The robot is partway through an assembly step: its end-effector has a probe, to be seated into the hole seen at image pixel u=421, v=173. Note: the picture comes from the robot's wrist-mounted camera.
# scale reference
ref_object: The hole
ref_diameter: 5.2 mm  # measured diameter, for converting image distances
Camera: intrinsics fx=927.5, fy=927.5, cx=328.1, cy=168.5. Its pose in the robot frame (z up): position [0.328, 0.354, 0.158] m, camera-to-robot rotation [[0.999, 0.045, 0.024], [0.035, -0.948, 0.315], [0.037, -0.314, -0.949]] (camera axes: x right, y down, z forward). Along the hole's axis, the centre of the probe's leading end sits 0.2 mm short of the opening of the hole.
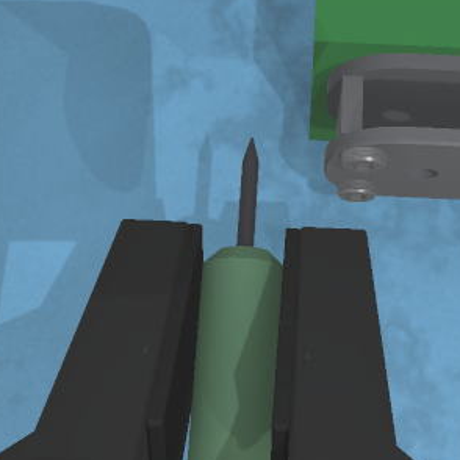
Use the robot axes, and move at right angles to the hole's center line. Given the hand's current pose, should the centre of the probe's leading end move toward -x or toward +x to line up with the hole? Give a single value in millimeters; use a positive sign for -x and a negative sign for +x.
-25
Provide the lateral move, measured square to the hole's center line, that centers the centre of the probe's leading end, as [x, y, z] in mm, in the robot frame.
[25.1, 0.0, -12.9]
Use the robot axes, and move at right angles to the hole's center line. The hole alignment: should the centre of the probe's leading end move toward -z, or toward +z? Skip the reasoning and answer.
-z
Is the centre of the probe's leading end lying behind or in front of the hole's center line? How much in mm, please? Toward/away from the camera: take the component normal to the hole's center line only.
in front, 14 mm
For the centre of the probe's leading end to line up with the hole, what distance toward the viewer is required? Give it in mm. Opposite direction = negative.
-14
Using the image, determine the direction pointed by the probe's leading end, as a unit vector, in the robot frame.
[0.00, 1.00, 0.01]
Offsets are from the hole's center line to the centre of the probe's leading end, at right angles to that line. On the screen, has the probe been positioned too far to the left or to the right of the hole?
It has been positioned too far to the left.
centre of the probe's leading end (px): [252, 137]
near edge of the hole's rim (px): [422, 168]
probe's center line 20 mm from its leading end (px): [242, 281]
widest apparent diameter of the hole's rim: 34 px
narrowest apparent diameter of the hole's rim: 11 px
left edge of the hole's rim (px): [403, 173]
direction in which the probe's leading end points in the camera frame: [0.04, -0.95, 0.31]
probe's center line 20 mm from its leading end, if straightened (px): [242, 280]
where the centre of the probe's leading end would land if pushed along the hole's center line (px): [252, 136]
